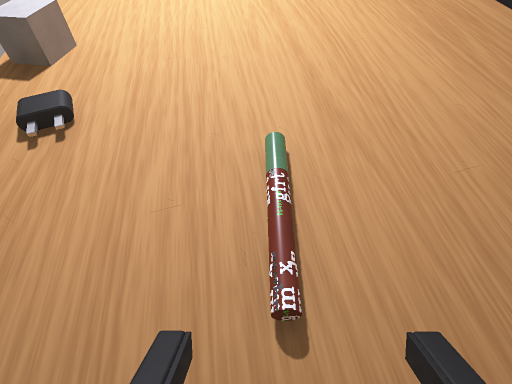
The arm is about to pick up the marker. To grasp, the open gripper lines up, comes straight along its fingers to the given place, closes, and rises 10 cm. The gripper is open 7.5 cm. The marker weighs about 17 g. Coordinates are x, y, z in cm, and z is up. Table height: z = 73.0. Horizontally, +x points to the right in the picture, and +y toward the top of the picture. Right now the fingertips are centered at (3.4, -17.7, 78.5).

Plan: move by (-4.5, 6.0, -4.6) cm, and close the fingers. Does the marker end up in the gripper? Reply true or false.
false

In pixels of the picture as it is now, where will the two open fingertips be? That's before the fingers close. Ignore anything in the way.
(143, 261) and (271, 261)

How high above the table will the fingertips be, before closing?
0.9 cm

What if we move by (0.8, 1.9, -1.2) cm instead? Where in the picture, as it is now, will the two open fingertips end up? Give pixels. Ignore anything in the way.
(221, 304) and (400, 304)

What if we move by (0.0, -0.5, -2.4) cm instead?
(201, 376) and (390, 377)

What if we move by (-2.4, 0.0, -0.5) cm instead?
(129, 349) and (332, 350)

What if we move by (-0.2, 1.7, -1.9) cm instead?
(200, 317) and (375, 317)

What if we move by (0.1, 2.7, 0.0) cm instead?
(202, 274) and (387, 273)
